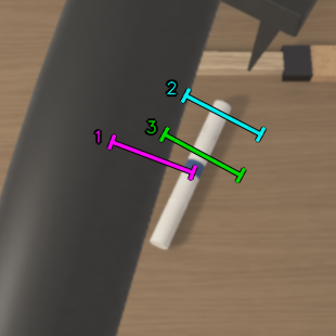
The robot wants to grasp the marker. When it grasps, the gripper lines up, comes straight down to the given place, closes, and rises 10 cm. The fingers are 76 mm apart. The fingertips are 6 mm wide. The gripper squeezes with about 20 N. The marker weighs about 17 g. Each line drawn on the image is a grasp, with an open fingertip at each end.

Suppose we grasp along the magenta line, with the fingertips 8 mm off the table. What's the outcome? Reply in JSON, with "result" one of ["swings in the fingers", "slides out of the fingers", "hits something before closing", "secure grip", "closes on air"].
{"result": "hits something before closing"}
